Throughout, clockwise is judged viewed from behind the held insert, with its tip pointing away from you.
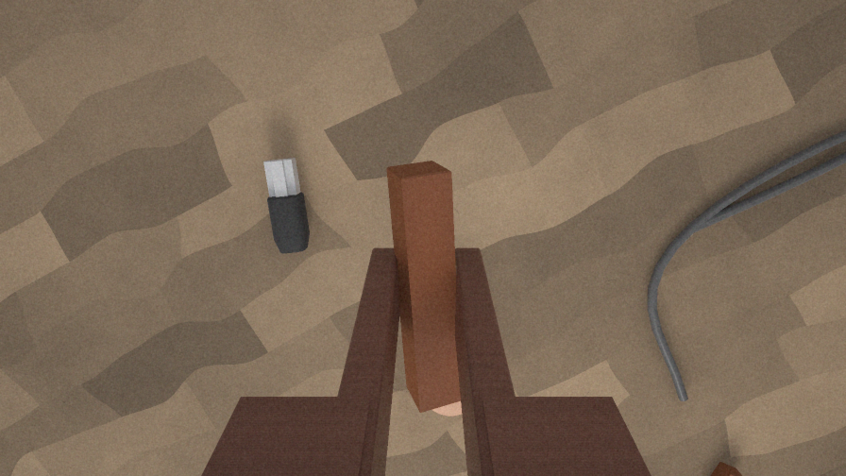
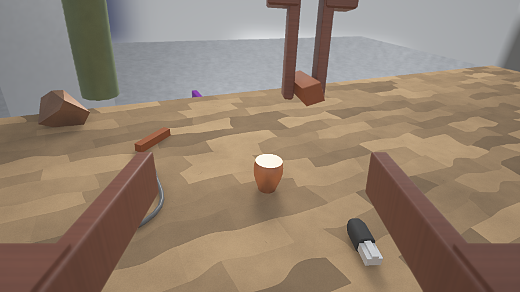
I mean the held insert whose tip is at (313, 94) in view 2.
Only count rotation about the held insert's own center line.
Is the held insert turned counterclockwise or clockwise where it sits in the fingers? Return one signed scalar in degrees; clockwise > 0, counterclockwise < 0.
20
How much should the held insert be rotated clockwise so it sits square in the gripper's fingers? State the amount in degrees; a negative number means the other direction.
-20
